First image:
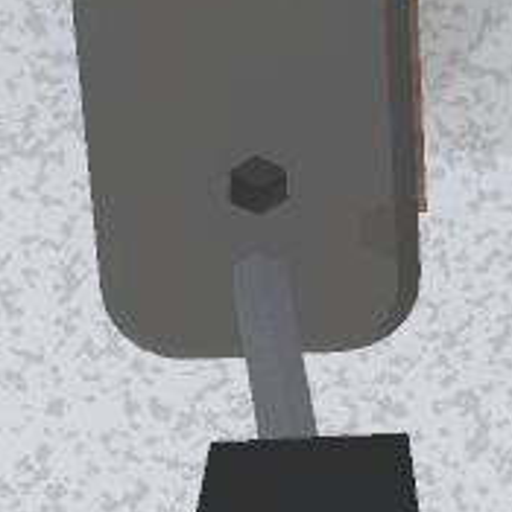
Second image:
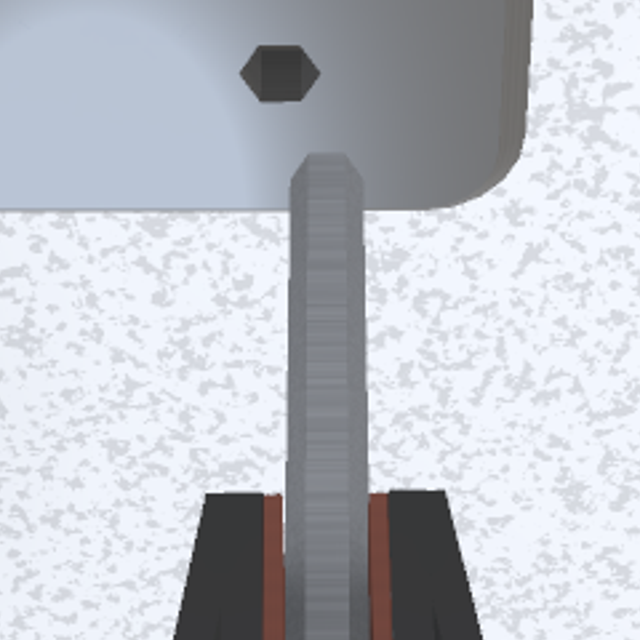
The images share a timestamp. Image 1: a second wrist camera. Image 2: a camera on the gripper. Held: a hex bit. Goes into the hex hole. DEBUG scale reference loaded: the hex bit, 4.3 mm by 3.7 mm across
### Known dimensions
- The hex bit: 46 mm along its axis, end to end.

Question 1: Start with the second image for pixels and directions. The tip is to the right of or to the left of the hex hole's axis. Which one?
right
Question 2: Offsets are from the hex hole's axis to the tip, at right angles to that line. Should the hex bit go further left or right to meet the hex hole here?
left
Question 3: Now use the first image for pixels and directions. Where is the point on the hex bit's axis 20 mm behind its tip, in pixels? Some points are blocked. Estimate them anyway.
(282, 408)
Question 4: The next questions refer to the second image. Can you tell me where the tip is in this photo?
(326, 177)
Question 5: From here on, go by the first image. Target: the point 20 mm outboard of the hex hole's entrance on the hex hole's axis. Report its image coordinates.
(254, 304)
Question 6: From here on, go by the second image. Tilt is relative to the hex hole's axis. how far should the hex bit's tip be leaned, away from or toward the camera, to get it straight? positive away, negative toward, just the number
-5°
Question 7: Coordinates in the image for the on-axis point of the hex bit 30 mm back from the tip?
(327, 524)
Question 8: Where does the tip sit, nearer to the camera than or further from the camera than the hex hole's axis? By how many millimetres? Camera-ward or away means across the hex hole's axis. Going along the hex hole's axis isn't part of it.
nearer, 0.2 mm
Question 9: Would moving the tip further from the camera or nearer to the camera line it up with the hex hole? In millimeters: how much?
further, 0.2 mm
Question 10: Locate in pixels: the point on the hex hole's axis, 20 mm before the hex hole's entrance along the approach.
(274, 299)
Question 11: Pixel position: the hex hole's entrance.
(279, 73)
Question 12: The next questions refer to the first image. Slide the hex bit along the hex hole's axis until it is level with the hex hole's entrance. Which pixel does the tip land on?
(261, 220)
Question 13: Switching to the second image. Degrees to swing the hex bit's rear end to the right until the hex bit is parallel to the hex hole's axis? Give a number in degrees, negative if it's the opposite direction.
0
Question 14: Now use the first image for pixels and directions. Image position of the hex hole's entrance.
(257, 185)
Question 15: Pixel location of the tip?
(259, 276)
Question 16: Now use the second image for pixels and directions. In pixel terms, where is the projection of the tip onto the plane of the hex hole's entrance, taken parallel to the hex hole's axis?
(327, 72)
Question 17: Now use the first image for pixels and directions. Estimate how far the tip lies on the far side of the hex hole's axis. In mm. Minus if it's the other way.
+2.9
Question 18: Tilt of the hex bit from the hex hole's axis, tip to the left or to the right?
left
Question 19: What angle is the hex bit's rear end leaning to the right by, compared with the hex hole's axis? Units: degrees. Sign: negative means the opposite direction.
+5
